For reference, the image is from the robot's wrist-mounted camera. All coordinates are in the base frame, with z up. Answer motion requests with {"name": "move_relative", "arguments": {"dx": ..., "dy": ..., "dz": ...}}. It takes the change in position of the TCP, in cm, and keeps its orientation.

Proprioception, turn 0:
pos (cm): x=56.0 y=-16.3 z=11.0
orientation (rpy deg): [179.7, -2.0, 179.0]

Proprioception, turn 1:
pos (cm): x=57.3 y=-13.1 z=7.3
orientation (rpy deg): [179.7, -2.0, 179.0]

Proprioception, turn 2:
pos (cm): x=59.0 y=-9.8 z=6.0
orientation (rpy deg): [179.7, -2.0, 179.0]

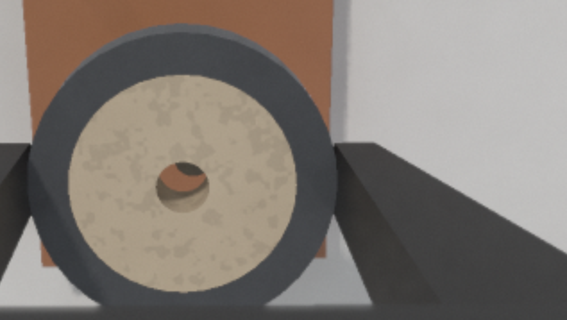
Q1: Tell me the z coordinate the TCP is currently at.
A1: 6.0 cm
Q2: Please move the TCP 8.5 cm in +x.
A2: {"name": "move_relative", "arguments": {"dx": 8.5, "dy": 0.0, "dz": 0.0}}
